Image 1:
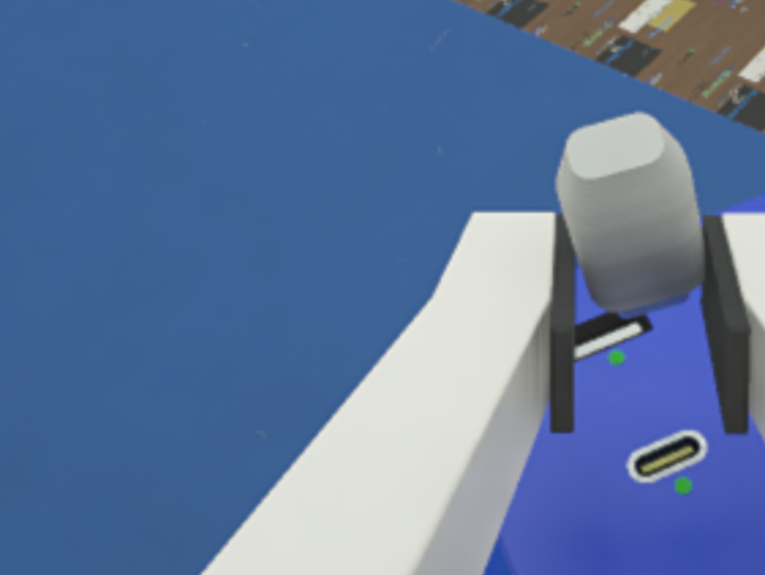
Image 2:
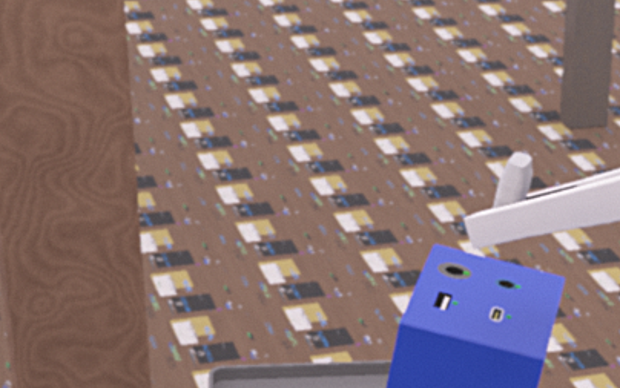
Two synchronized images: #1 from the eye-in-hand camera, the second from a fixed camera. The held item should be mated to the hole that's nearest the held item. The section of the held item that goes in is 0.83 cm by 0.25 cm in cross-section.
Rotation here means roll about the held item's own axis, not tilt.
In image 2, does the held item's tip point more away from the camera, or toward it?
Away
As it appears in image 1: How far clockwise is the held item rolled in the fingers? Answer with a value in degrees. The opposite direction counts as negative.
-13
